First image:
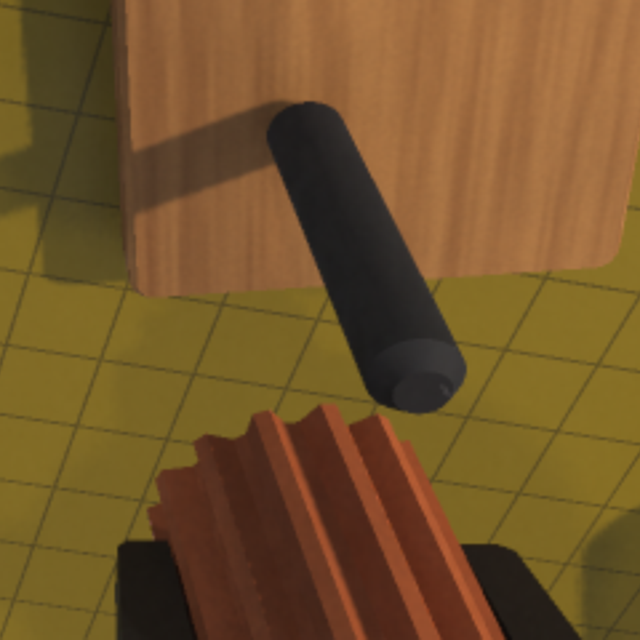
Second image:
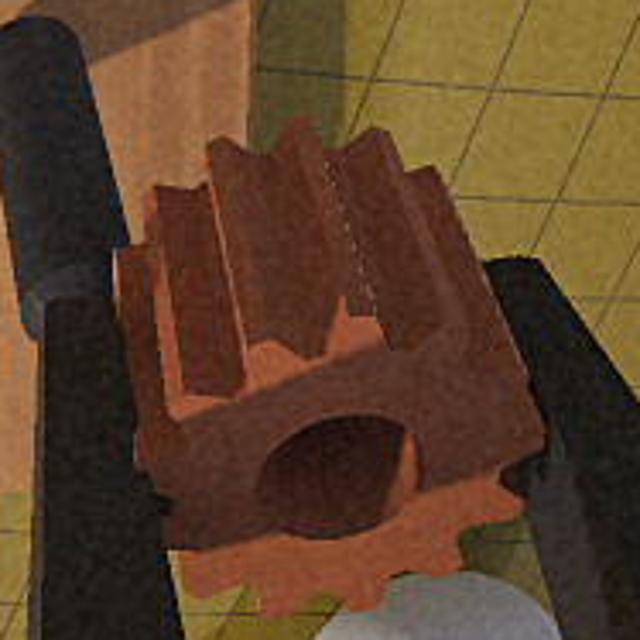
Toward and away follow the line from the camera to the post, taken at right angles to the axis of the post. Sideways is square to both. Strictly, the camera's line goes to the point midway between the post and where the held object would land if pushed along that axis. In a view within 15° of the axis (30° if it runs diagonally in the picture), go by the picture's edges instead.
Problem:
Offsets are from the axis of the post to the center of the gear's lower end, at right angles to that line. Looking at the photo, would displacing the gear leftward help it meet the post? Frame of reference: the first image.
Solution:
No

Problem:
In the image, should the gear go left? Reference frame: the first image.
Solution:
No

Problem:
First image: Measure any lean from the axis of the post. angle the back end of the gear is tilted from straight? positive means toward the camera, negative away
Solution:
-8°

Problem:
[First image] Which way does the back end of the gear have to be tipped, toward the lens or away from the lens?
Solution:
Toward the lens

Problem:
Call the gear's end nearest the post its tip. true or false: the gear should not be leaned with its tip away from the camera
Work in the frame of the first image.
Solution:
false

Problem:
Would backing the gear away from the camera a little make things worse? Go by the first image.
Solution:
Yes

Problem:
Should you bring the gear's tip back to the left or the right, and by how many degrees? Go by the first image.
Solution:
The right, 3°
